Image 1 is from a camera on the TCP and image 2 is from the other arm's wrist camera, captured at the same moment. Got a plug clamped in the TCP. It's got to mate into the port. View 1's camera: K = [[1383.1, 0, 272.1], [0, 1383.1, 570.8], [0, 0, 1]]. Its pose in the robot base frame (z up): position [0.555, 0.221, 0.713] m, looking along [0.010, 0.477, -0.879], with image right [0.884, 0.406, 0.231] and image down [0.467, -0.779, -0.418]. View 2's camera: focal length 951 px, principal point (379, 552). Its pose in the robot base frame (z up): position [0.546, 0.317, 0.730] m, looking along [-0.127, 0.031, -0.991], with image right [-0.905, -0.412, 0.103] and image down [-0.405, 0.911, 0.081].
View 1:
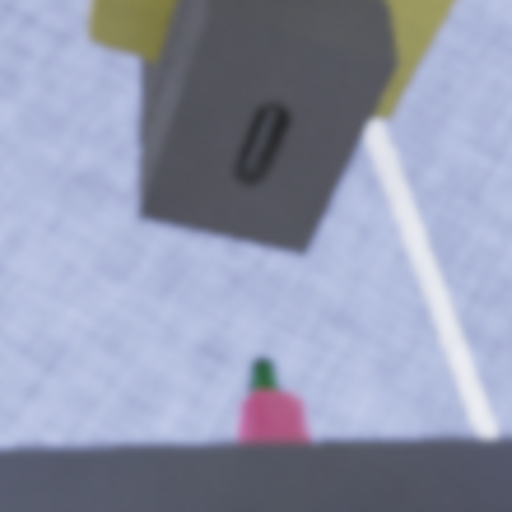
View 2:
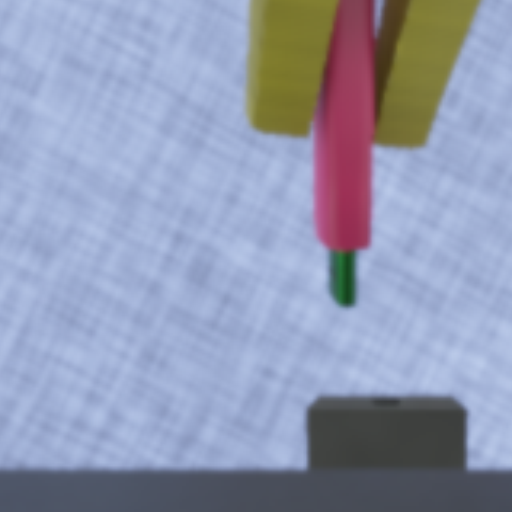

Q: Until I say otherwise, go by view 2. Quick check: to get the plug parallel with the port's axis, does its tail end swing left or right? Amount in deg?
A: left, 1°

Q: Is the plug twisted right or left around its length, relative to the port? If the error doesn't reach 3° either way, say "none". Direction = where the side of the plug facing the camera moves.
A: right

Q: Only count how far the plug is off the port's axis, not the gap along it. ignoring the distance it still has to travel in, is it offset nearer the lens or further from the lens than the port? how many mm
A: further from the lens, 17.8 mm

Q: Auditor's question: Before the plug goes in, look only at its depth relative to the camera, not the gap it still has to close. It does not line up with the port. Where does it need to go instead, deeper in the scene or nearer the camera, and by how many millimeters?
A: Nearer the camera, 17.8 mm

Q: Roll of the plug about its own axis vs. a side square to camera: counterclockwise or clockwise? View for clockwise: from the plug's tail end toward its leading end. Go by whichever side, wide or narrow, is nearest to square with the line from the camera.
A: counterclockwise

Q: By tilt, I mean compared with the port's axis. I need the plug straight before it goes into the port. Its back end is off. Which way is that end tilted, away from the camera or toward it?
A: Toward the camera.

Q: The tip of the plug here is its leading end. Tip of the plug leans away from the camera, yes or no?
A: Yes

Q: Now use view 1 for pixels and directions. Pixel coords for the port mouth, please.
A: (261, 145)

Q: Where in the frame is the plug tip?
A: (260, 393)

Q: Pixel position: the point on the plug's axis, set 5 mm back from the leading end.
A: (265, 424)

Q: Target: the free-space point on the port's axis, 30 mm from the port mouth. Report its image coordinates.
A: (277, 421)

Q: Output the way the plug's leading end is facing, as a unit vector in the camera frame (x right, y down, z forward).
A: [-0.11, -0.66, 0.75]

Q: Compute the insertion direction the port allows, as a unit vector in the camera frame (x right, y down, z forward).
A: [-0.04, -0.83, 0.55]

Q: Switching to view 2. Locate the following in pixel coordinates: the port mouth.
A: (386, 401)

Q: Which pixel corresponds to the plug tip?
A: (342, 300)

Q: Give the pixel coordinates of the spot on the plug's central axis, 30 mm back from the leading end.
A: (343, 26)

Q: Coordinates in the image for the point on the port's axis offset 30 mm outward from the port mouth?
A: (386, 105)

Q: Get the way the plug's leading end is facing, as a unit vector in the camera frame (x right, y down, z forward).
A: [-0.02, 0.88, 0.48]

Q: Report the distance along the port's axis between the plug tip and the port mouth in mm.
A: 11.3 mm

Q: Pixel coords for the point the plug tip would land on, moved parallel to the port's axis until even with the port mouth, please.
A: (342, 391)

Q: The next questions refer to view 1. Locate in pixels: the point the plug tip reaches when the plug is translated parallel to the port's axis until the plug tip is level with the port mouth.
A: (255, 302)
